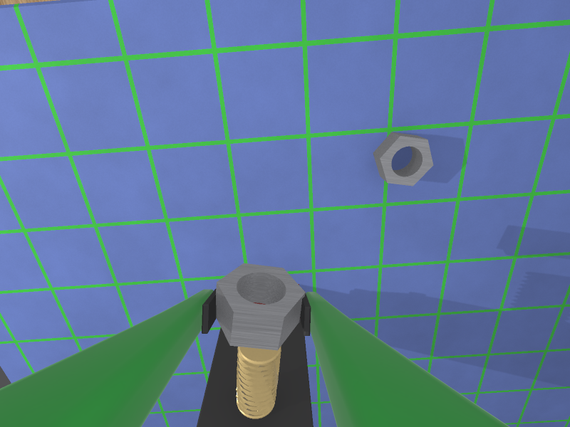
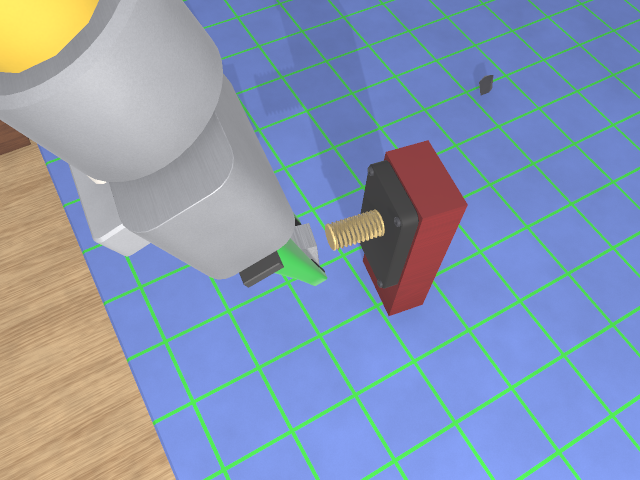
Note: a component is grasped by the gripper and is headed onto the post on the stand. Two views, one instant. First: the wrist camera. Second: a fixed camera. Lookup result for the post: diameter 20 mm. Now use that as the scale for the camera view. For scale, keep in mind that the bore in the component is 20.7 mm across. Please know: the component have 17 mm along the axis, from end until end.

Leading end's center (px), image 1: (256, 318)
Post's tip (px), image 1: (259, 344)
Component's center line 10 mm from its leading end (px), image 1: (259, 300)
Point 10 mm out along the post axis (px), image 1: (260, 327)
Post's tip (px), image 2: (329, 237)
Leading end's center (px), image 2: (312, 246)
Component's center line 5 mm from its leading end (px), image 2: (305, 248)
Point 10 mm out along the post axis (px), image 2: (315, 241)
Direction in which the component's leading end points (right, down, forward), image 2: [0.96, -0.23, 0.19]
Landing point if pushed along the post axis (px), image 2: (330, 241)
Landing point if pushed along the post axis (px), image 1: (255, 341)
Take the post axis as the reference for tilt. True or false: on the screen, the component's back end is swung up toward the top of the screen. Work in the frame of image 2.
True
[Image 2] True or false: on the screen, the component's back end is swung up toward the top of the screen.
True
